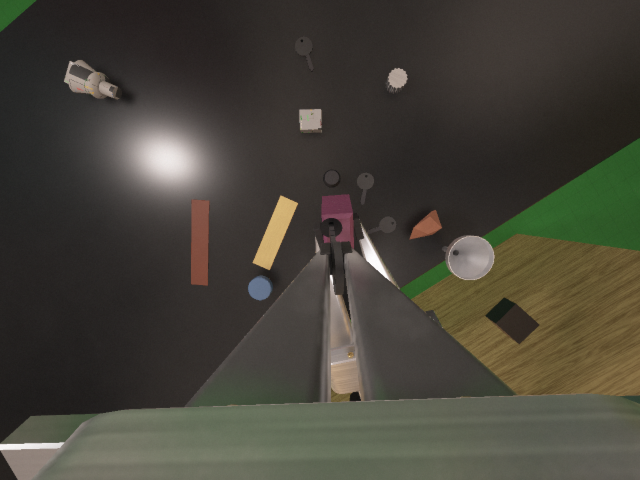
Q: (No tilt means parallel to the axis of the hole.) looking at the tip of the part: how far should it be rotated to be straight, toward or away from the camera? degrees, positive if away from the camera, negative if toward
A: +7.9°
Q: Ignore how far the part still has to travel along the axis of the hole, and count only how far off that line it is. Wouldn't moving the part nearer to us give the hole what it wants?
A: No
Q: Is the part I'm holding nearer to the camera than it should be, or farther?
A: It's nearer than it should be.
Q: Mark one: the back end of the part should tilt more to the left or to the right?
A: left
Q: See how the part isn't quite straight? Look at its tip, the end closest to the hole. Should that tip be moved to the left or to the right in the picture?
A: Right
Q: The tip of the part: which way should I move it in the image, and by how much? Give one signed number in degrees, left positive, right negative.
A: -3.4°
